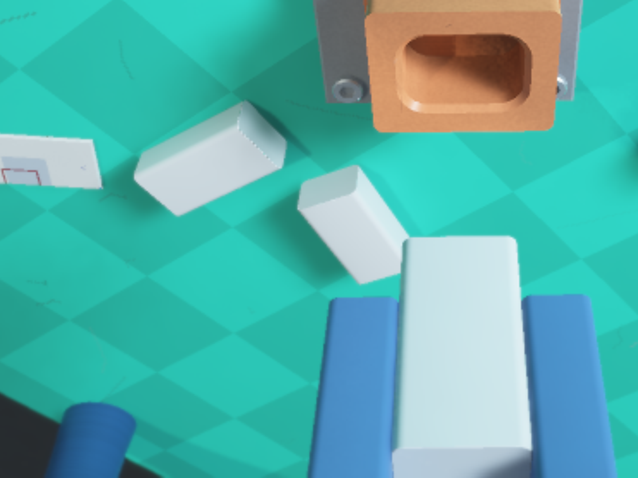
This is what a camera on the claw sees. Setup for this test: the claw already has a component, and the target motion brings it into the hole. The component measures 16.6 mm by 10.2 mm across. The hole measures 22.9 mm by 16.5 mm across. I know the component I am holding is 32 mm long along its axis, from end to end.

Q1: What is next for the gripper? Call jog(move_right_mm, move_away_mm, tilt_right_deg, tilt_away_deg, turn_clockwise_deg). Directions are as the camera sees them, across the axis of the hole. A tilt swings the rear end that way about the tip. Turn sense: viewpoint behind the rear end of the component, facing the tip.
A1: jog(1.2, 1.0, 0, 0, 0)
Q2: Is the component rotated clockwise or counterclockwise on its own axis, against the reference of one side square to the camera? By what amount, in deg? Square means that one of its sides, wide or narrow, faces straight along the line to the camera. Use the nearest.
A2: 0°
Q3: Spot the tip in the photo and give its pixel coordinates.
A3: x=459, y=259
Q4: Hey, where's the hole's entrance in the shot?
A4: x=463, y=74
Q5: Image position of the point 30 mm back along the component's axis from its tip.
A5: x=461, y=455
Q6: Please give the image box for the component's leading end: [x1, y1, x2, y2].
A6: [401, 235, 516, 281]
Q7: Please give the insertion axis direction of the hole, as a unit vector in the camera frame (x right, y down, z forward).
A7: [-0.01, -0.62, 0.78]
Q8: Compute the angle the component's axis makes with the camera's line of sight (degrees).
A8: 51°
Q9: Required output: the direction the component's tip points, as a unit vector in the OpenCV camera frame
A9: [-0.01, -0.62, 0.78]
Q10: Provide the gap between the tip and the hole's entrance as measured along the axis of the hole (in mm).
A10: 44 mm
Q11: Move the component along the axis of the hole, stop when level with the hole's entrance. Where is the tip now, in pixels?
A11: x=457, y=70
